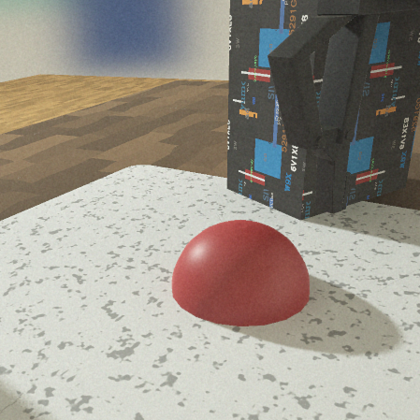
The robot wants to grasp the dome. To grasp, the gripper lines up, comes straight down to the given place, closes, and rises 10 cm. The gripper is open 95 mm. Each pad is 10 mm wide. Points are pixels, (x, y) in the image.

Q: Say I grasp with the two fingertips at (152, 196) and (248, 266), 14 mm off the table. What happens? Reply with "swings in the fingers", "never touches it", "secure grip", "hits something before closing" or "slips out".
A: hits something before closing
